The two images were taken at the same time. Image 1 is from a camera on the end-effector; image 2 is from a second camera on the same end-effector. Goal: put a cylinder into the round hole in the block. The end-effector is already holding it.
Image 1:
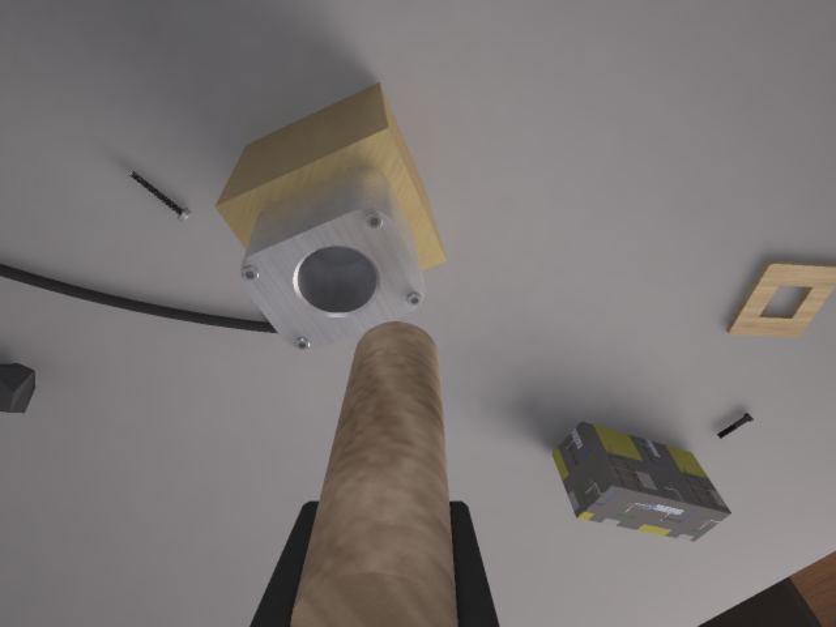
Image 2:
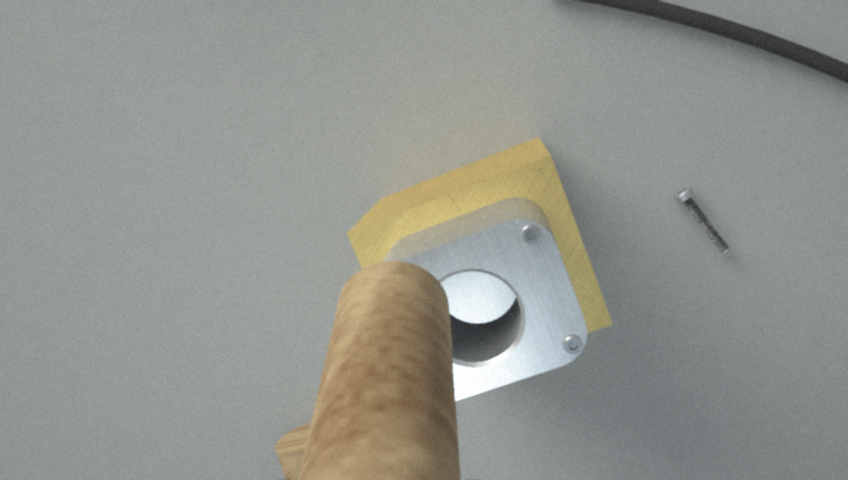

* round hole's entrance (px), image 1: [337, 283]
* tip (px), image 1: [396, 359]
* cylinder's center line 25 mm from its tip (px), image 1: [393, 404]
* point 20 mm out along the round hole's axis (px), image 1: [335, 317]
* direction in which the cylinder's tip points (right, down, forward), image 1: [0.00, -0.42, 0.91]
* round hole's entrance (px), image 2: [472, 319]
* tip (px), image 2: [393, 310]
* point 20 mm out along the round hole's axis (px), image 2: [470, 345]
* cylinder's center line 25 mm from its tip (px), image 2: [388, 372]
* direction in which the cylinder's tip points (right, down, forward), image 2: [0.00, -0.42, 0.91]
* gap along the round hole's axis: 28.7 mm
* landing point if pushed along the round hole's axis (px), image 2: [408, 277]
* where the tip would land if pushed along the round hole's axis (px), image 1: [391, 307]
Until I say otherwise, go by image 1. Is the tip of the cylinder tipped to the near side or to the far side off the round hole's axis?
far side
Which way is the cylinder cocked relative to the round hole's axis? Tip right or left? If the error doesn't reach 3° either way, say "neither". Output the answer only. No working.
right
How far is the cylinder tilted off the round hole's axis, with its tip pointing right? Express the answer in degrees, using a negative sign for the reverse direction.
6
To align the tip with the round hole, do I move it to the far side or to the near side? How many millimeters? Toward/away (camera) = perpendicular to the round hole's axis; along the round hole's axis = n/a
11.1 mm to the near side
